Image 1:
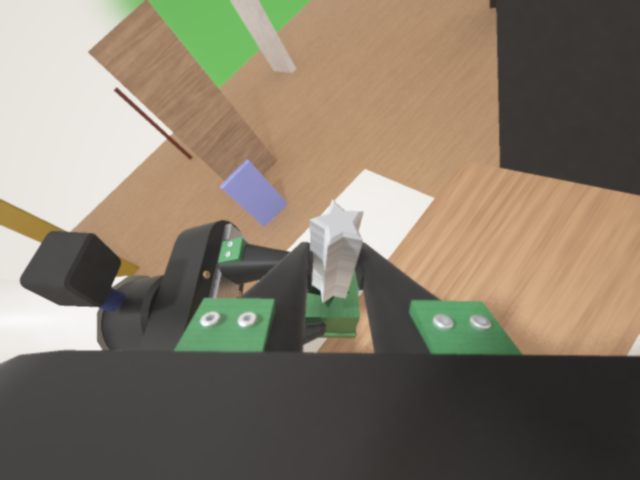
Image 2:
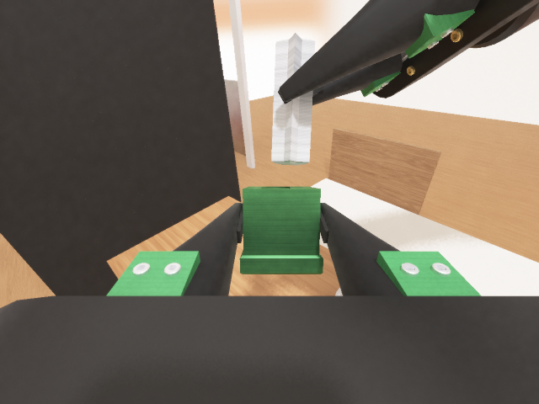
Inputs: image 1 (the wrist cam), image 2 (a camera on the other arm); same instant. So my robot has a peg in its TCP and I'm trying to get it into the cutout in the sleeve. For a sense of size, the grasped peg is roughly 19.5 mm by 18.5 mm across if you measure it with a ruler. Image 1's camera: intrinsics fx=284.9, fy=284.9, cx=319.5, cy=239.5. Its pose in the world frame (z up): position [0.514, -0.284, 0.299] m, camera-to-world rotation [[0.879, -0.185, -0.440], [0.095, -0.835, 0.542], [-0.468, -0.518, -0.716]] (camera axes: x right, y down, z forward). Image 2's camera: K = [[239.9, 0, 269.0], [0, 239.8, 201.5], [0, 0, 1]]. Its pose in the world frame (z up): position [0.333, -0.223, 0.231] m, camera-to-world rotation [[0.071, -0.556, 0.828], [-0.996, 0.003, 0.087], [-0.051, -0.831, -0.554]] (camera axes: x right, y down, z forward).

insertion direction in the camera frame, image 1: [0.00, 0.53, 0.85]
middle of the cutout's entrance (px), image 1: [327, 286]
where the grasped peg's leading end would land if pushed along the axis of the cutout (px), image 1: [329, 295]
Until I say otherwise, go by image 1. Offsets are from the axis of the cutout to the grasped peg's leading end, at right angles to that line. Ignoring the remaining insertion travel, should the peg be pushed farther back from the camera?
Yes.
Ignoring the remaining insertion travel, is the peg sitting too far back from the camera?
No.
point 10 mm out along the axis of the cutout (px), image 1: [328, 278]
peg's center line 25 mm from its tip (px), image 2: [292, 115]
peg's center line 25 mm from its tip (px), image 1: [333, 266]
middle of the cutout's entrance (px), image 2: [280, 187]
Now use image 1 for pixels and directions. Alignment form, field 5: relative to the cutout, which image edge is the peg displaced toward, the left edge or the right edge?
Right edge
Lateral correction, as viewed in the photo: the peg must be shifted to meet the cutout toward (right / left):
Left
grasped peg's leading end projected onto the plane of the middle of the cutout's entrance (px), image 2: [290, 187]
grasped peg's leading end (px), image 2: [290, 164]
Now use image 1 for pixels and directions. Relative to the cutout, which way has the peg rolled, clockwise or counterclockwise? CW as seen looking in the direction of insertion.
clockwise
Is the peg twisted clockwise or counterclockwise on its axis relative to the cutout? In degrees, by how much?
24 deg clockwise
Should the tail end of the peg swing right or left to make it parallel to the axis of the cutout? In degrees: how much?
1 deg left
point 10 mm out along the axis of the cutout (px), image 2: [280, 168]
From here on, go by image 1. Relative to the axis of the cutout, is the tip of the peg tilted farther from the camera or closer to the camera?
farther
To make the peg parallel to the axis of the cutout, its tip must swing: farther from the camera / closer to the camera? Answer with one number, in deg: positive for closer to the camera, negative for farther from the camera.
2
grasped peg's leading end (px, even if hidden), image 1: [330, 286]
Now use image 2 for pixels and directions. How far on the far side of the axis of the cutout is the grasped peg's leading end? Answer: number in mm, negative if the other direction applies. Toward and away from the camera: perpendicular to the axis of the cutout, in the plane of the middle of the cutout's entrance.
1
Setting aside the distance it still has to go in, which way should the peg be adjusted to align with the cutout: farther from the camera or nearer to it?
Nearer
